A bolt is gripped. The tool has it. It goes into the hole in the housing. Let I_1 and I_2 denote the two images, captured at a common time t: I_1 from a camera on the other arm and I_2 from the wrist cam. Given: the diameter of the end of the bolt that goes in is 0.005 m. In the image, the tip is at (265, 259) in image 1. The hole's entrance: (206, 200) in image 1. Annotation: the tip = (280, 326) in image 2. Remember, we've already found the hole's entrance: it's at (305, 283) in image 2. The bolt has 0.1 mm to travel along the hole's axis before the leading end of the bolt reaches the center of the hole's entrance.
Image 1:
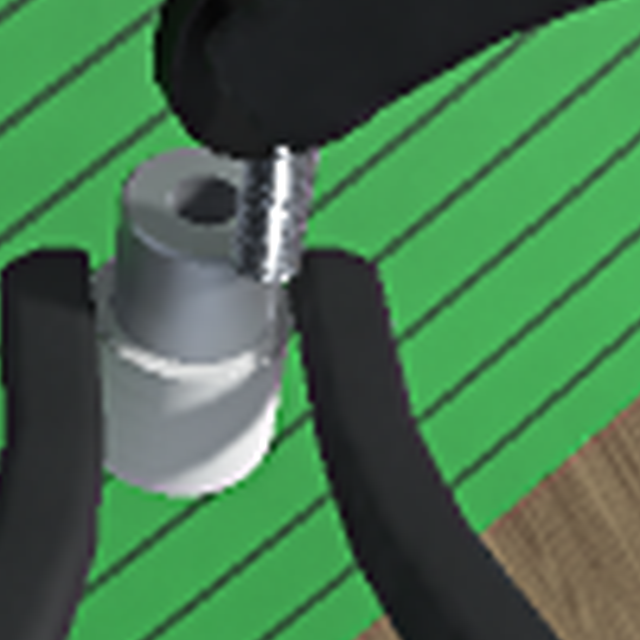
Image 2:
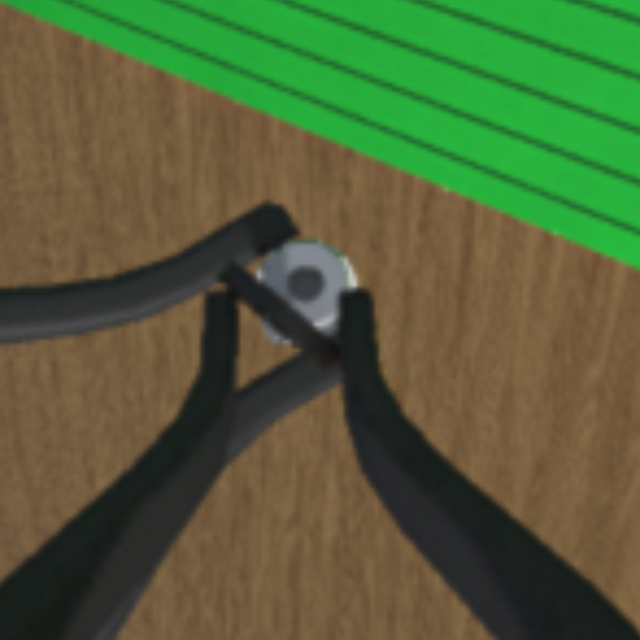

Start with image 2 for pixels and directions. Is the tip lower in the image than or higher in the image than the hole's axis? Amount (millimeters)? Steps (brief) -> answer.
Tip at (280, 326), hole at (305, 283)
Gap along the axis ≈ 0.1 mm
Pushed straight in, it lands at (280, 326)
Its miss has a component of 42.7 px toward the bottom of the picture
Scale that way ≈ 6.95 px/mm
Offset = 42.7 / 6.95 = 6.1 mm
Answer: 6.1 mm lower
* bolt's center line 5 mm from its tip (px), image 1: (274, 206)
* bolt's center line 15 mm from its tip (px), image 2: (279, 318)
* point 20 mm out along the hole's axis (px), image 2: (307, 269)
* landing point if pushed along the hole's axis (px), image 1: (265, 261)
